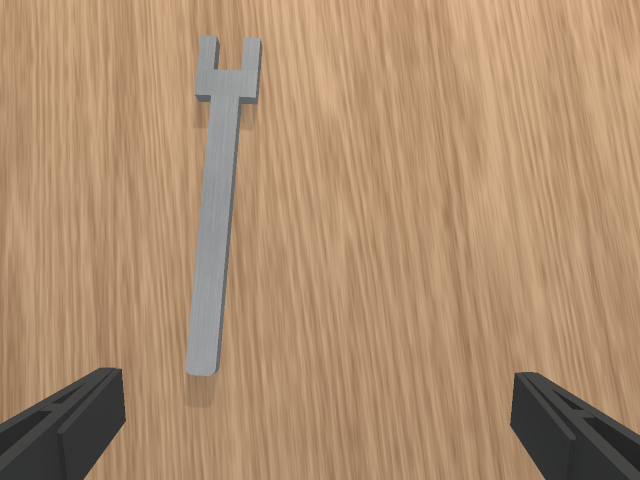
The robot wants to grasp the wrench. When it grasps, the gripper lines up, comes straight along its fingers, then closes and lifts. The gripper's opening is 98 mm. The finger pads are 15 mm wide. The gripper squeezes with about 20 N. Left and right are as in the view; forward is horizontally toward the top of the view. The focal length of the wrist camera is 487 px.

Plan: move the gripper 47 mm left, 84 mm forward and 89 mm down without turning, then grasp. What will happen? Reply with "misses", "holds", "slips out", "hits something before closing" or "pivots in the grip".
holds

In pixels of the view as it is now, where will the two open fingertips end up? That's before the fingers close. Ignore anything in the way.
(113, 175) and (325, 176)
